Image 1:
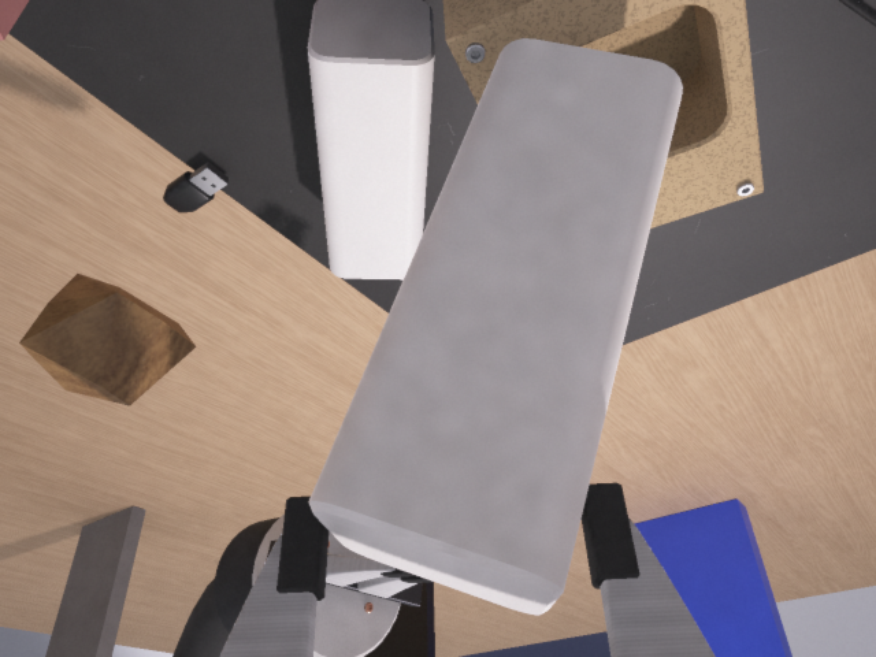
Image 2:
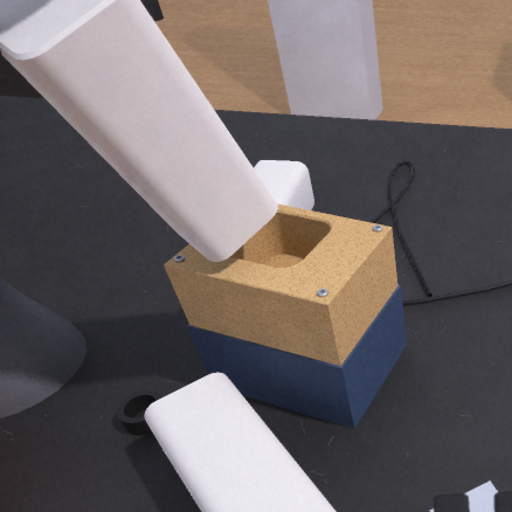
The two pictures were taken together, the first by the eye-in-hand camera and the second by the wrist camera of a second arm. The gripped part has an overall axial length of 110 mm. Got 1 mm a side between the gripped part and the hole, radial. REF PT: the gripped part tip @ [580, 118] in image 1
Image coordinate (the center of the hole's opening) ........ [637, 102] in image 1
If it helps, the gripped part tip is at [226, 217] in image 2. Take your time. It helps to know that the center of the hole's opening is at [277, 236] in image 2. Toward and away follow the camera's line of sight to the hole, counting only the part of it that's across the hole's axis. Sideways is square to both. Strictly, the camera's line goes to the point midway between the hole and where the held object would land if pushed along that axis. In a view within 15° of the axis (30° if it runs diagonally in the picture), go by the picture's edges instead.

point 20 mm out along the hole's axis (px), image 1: [654, 151]
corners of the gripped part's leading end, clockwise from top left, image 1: [505, 34], [685, 66], [645, 189], [500, 158]
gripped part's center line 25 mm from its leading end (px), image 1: [555, 195]
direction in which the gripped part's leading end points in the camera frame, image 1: [0.32, -0.84, 0.43]
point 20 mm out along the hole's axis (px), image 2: [267, 201]
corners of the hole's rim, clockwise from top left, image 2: [214, 251], [264, 208], [336, 222], [291, 269]
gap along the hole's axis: 16.2 mm
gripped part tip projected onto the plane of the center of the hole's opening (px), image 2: [235, 246]
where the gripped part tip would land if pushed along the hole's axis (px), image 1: [571, 79]
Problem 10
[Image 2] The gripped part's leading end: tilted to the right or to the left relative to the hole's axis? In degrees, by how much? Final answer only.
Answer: 16° right
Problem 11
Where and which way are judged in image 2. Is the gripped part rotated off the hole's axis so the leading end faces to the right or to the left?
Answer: right
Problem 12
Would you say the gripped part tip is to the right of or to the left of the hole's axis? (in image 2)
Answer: left
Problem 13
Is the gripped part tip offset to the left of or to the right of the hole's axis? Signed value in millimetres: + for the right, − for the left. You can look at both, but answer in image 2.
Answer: -20.5
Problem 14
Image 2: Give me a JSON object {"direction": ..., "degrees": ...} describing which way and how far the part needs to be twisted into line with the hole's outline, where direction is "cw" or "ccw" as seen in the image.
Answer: {"direction": "ccw", "degrees": 23}
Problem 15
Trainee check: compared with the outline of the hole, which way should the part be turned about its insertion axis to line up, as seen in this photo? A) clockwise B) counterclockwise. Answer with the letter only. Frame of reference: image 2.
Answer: B
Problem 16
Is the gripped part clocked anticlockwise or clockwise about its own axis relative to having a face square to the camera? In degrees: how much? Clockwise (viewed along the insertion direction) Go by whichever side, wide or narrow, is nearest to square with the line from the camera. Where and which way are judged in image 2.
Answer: 9° anticlockwise
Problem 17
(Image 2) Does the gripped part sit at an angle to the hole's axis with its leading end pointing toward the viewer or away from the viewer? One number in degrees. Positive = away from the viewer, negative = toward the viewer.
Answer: 16
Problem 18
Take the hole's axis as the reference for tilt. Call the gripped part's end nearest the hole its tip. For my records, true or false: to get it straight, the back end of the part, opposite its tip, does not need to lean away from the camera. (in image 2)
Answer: False
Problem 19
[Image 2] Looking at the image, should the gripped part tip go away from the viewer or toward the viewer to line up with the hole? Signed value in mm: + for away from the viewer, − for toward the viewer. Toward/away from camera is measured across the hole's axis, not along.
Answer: 0.3
